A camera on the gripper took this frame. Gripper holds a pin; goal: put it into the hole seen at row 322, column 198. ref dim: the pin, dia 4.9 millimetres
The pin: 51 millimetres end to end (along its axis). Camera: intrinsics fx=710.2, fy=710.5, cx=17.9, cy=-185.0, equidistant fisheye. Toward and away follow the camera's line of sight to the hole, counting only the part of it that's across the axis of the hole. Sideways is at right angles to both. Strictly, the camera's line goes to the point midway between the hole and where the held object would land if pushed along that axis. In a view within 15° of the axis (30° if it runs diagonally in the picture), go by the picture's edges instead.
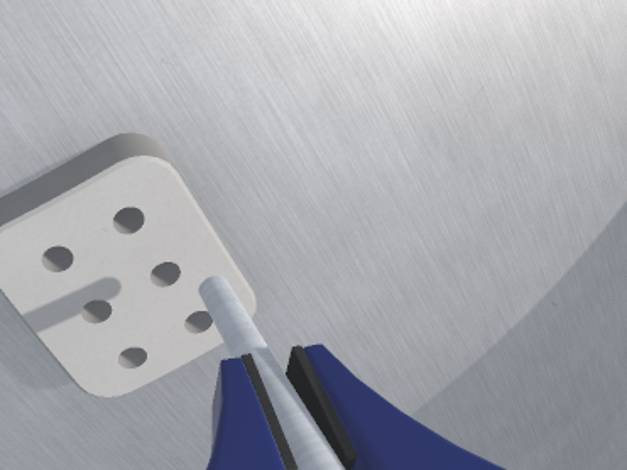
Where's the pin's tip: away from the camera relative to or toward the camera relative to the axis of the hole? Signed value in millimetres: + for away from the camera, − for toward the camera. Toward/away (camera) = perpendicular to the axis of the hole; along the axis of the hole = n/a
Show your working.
Tip at [213, 287], hole at [198, 322]
Gap along the axis ≈ 15.2 mm
Pushed straight in, it lands at [189, 245]
Its miss has a component of 72.5 px toward the camera
Scale that way ≈ 4.15 px/mm
Offset = 72.5 / 4.15 = 17.5 mm
Final answer: -17.5
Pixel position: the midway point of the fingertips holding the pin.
[265, 373]
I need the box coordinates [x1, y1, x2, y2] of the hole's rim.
[184, 310, 213, 333]
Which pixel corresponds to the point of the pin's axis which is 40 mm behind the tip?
[306, 449]
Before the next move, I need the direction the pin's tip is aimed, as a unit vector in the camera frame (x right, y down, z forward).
[-0.03, 0.10, 0.99]
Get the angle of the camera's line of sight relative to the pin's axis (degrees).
37 deg
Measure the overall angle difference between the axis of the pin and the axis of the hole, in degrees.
0 deg
